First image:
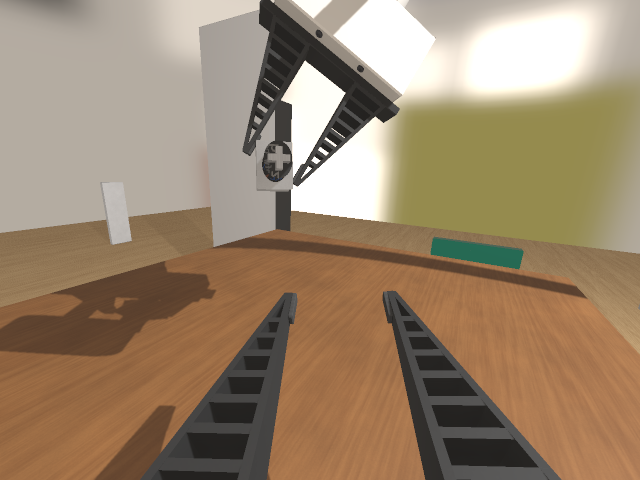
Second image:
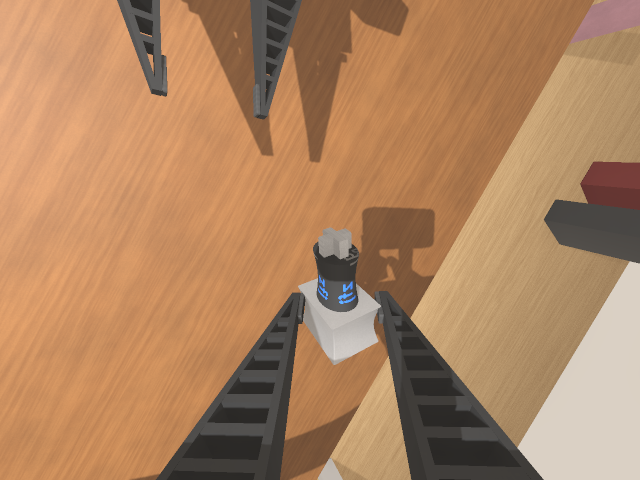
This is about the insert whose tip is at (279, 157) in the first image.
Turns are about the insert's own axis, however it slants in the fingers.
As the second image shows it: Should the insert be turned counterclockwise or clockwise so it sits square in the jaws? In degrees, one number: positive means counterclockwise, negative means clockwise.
-31
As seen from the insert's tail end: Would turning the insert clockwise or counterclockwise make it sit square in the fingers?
Counterclockwise
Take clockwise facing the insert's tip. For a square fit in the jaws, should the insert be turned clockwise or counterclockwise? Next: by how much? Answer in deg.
31 deg clockwise
